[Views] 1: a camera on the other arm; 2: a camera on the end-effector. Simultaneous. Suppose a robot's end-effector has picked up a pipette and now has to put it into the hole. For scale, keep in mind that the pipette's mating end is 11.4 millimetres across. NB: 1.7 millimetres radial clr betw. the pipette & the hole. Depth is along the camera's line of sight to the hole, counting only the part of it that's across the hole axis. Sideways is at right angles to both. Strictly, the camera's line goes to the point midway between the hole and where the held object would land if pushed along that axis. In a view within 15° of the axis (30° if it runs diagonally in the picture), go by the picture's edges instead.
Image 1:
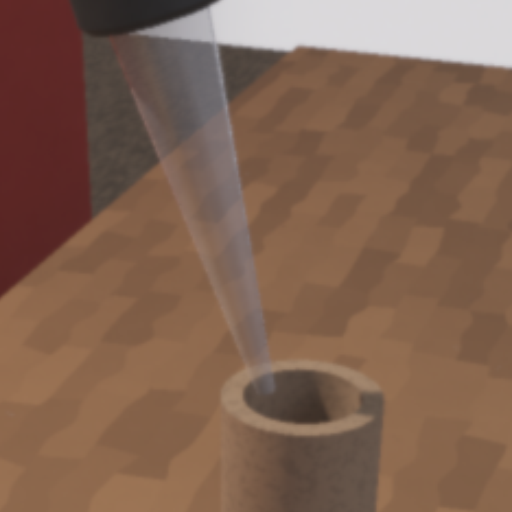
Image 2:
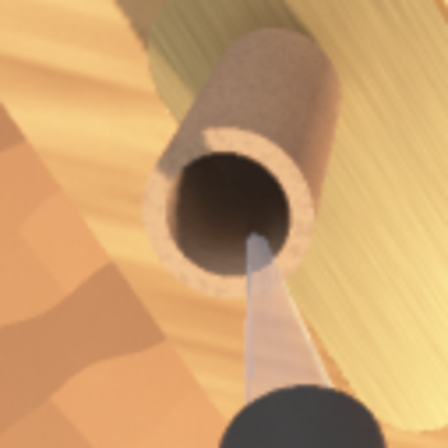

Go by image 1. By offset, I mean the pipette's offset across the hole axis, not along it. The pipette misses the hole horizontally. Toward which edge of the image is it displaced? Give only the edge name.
left

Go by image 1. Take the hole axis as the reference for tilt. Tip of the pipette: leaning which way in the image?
Right

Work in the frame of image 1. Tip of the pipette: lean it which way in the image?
Left

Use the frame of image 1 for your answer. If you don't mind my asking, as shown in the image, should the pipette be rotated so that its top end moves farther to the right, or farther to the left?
Its top end should move 16° farther to the right.

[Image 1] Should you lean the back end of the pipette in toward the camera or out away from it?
toward
